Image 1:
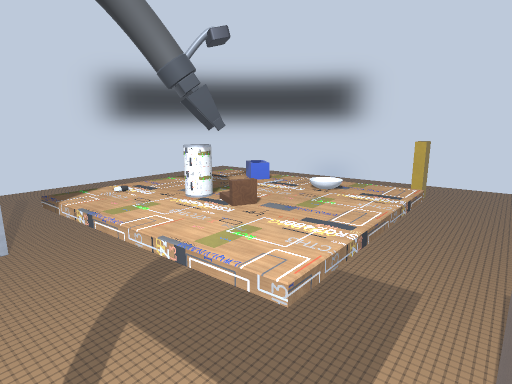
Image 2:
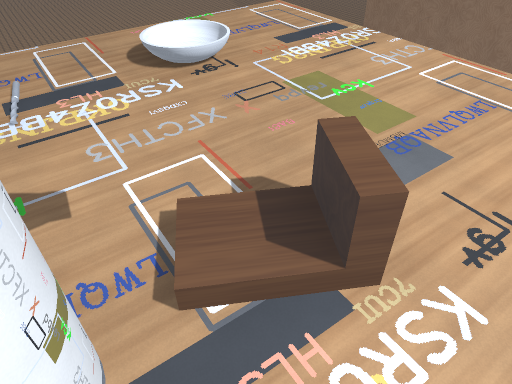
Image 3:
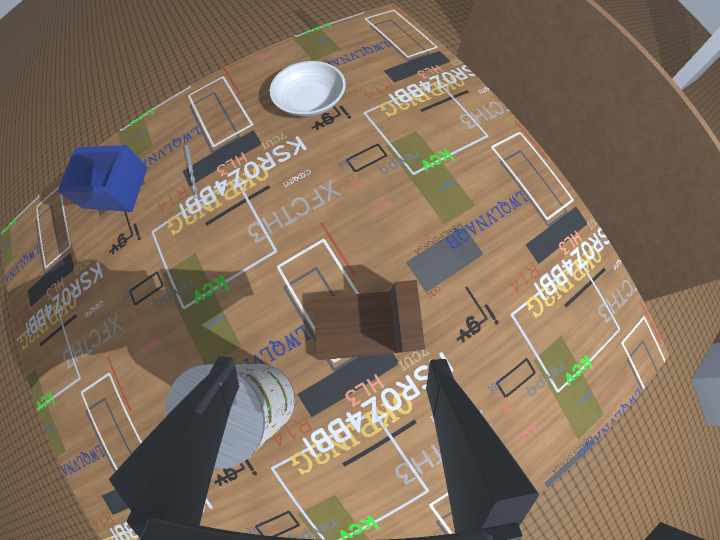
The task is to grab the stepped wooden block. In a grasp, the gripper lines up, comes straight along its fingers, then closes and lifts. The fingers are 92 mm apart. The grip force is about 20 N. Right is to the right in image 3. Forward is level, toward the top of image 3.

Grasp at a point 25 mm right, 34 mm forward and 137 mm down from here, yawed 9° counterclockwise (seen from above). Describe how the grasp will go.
It's held firmly, and lifts cleanly.
